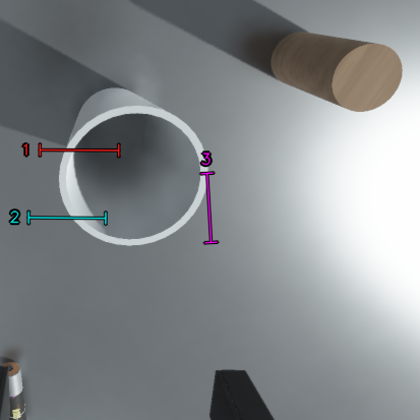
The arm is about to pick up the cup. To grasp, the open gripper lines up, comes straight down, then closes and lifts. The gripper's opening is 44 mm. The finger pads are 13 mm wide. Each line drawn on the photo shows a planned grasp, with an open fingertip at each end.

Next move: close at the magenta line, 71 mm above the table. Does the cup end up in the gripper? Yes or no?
No
